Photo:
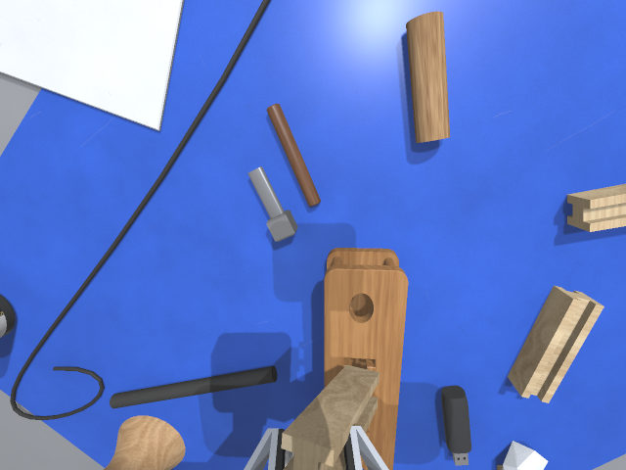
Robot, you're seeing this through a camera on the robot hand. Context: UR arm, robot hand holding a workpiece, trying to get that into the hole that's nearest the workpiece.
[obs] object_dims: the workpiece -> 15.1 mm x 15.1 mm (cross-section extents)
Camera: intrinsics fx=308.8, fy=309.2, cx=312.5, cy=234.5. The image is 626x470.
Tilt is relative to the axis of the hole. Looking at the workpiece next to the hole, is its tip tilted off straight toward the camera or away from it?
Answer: Its tip is tilted off away from the camera.
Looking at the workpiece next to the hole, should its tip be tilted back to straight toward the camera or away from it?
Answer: Its tip should be tilted back toward the camera.
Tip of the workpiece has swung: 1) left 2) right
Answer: 2
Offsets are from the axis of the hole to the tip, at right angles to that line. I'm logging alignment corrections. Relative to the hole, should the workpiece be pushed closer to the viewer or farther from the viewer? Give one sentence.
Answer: It should be pushed farther from the viewer.
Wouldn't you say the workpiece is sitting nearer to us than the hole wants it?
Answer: Yes
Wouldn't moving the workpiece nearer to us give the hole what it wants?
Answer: No
